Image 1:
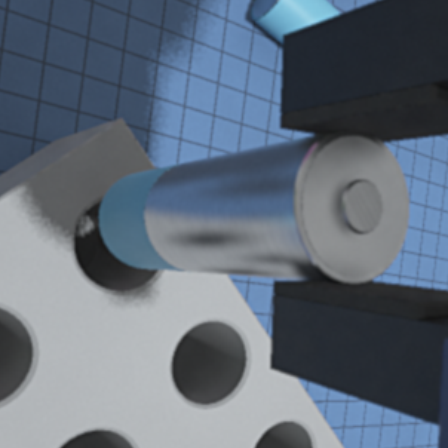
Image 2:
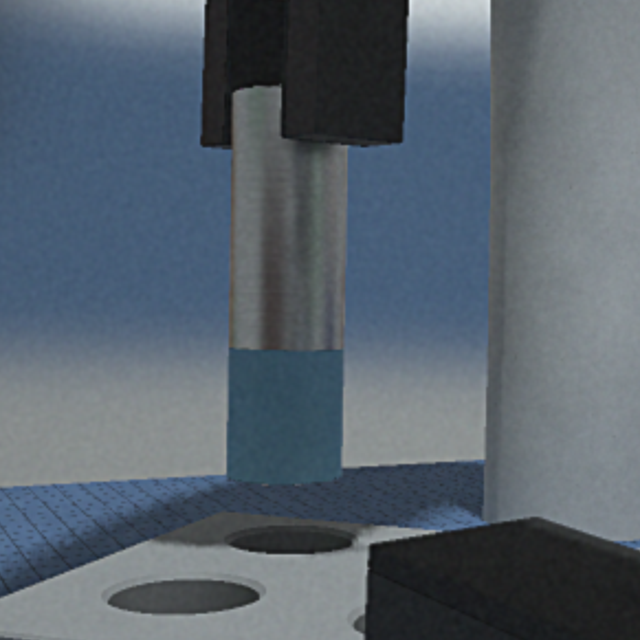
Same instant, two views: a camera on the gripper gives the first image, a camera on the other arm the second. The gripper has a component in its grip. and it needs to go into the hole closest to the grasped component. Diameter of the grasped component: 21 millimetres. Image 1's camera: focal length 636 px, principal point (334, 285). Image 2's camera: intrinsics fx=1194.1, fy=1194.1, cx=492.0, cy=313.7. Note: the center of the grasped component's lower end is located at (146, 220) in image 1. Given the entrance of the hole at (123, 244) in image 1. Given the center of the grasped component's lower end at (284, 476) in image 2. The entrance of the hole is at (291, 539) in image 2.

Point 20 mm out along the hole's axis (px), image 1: (160, 246)
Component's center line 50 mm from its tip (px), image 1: (274, 212)
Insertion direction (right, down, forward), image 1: [-0.64, -0.07, 0.77]
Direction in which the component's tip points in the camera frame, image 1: [-0.64, -0.05, 0.77]
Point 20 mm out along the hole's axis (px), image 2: (294, 428)
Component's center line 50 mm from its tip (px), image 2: (289, 204)
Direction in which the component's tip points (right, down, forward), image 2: [-0.02, 1.00, 0.02]
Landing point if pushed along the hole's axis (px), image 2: (282, 532)
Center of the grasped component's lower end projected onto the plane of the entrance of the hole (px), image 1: (127, 221)
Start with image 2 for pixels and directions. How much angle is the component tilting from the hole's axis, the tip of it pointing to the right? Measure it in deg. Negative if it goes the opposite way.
+1
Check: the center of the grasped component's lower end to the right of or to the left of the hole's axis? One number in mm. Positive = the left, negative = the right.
+2
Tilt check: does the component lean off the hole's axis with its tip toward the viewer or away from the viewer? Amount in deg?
Toward, 1 degree
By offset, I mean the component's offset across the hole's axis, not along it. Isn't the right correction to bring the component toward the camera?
Yes
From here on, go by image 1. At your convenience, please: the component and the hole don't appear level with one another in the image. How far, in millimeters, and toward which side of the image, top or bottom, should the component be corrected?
Toward the bottom, 5 mm
